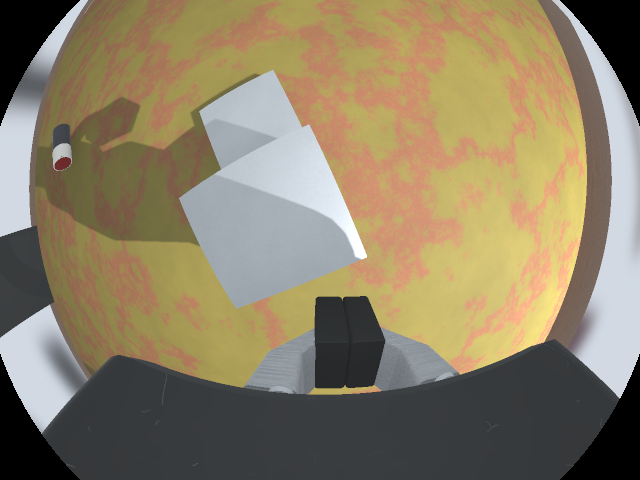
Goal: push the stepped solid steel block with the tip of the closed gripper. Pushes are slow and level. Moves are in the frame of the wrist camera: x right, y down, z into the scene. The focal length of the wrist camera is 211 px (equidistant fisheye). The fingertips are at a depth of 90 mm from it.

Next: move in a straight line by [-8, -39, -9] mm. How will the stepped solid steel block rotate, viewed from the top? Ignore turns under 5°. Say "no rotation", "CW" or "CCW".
CCW
